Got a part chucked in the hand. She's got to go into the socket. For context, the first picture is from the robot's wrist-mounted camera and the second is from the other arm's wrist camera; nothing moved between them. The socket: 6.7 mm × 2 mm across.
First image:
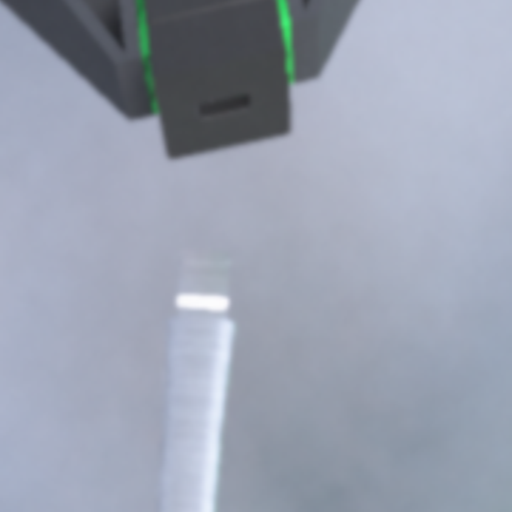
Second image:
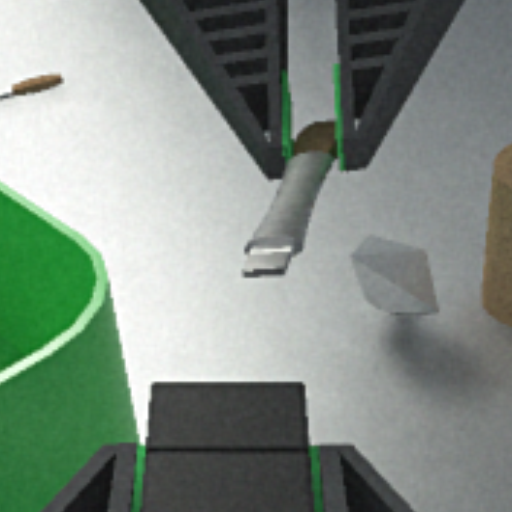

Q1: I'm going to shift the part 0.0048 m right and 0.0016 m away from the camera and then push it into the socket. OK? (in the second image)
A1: Not yet. That move goes the wrong way. Tilt the part's back end 11 degrees left and 15 degrees towards the camera, pivoting on its tip. Roll it 10 degrees counterclockwise, as seen from its back end. Shift the part 0.0048 m left and 0.0016 m away from the camera. Then guide it straight in.
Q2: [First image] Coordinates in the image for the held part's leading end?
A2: (206, 253)
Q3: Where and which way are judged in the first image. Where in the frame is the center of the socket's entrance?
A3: (224, 107)
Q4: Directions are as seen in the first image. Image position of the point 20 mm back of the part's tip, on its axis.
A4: (193, 410)
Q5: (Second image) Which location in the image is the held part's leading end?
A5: (263, 272)
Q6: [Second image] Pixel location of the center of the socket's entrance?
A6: (227, 420)
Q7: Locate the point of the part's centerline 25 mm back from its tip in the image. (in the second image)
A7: (290, 210)
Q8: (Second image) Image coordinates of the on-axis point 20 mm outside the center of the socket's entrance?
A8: (227, 311)
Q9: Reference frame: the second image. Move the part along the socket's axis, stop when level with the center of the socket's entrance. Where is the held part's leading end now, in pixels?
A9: (268, 410)
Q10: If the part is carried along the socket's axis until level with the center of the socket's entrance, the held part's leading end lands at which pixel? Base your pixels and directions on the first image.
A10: (187, 103)
